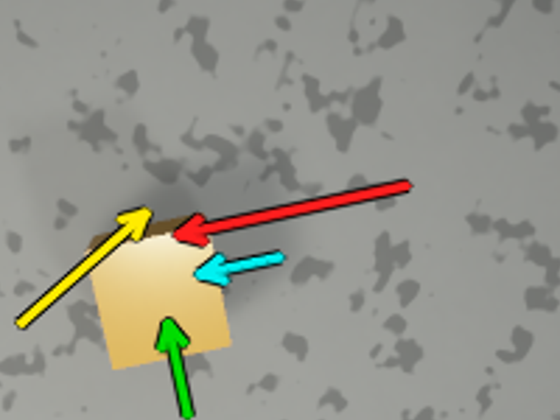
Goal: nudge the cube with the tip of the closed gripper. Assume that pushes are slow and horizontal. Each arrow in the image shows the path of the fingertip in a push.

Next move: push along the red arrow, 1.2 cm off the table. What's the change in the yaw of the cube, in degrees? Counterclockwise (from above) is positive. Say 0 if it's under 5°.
34
